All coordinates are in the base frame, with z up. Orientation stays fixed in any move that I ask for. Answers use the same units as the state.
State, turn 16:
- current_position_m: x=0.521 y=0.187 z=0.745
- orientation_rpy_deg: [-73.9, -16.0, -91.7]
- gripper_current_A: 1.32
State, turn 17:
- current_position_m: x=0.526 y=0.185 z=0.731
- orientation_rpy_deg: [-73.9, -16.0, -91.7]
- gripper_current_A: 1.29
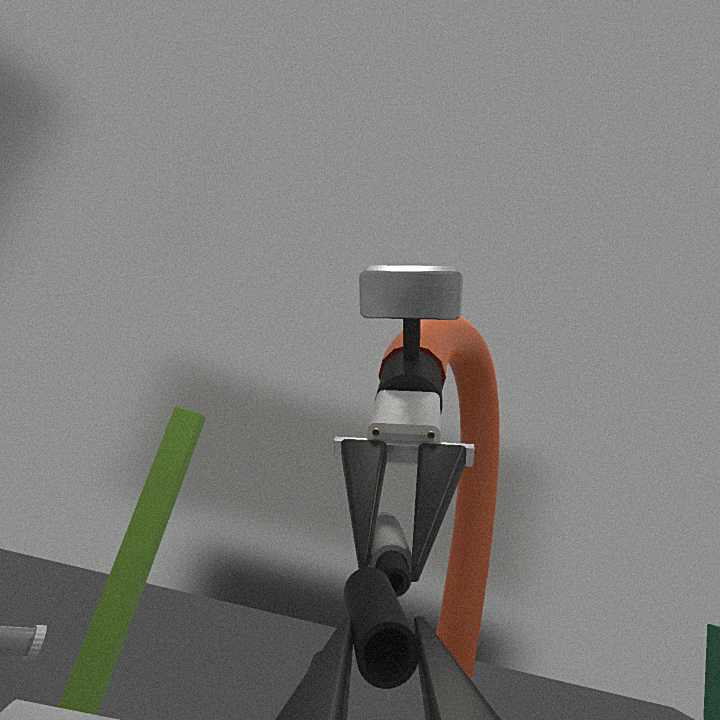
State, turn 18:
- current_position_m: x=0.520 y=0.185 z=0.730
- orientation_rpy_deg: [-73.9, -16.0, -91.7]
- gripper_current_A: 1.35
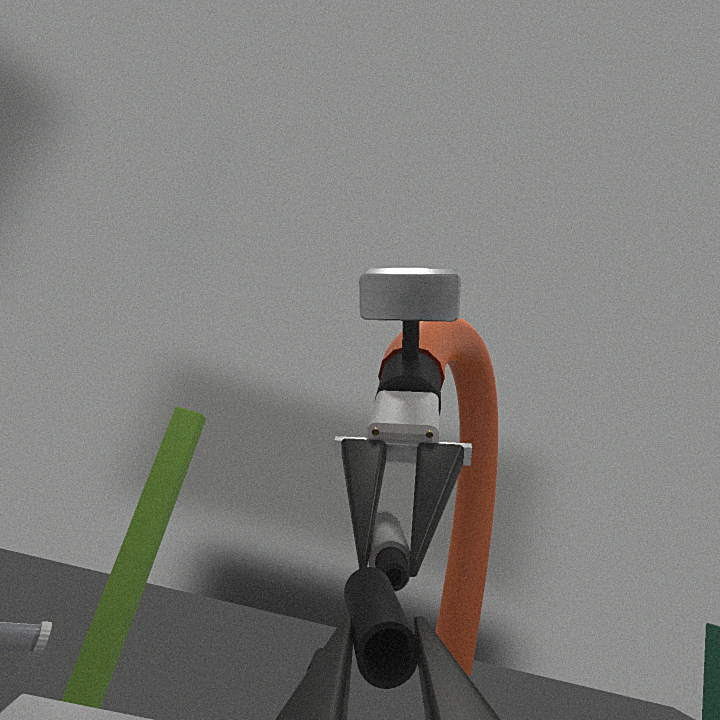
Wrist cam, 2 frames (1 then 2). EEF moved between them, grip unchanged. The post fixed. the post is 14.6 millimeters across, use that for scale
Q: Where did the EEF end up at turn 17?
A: x=0.526 y=0.185 z=0.731
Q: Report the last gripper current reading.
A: 1.35 A
